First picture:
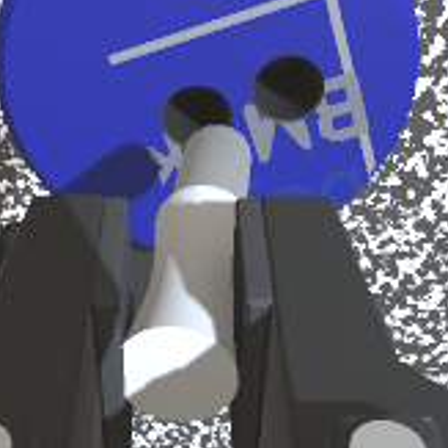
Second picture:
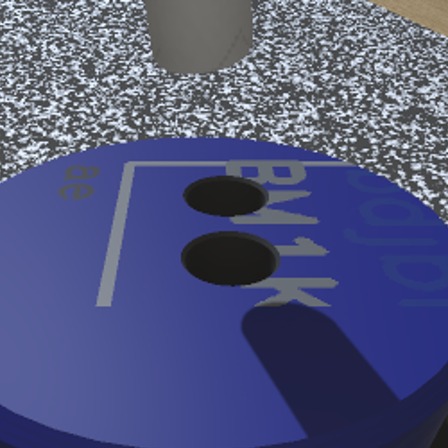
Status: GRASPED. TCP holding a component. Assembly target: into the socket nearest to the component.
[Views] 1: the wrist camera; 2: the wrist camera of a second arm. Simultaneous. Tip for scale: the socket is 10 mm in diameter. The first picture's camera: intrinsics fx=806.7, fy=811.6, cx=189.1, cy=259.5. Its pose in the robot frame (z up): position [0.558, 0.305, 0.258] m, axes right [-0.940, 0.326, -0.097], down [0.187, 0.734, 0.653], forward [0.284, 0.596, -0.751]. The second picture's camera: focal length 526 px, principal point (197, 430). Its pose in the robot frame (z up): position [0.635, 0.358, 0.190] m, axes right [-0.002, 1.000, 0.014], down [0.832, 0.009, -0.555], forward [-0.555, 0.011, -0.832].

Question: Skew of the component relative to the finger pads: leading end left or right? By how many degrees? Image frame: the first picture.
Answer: right, 7 degrees
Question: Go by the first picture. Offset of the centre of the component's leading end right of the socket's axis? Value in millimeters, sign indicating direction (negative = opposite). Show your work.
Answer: Leading end at (217, 155), socket at (196, 118)
Gap along the axis ≈ 17.6 mm
Pushed straight in, it lands at (213, 93)
Its miss has a component of 18.4 px right
Scale that way ≈ 6.74 px/mm
Offset = 18.4 / 6.74 = 2.7 mm
Final answer: 2.7
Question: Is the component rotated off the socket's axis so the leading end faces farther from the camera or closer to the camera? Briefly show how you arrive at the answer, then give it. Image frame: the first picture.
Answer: If it were straight, the component would be seen about 31° from end-on
It's seen about 27° from end-on
Its rear end leans 31 - 27 = 4° closer to the camera, so its leading end points farther from the camera
Final answer: farther
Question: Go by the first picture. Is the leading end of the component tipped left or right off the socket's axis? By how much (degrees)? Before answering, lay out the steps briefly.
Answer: Leading end at (217, 155)
30 mm back along its center line: (191, 290)
If it were straight, that would be at (227, 310)
The difference has a component of 34.9 px left
At about 10.03 px/mm, that's 34.9 / 10.03 = 3.5 mm
Its rear end leans asin(3.5 / 30) = 7° that way, so its leading end points right
Final answer: right, 7 degrees
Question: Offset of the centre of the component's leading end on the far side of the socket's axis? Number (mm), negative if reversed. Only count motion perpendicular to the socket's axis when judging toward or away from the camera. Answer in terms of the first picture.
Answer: -4.1
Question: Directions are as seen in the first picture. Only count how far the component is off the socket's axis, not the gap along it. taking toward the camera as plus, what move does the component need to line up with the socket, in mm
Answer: -4.1 mm
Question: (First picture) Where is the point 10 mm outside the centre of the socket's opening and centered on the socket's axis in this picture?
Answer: (197, 153)
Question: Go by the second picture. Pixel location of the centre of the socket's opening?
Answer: (230, 256)
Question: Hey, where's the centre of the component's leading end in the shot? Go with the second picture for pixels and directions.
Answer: (202, 52)
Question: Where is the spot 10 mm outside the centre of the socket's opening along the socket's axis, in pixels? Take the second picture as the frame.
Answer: (235, 161)
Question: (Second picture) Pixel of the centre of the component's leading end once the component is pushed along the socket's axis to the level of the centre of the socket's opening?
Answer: (201, 238)
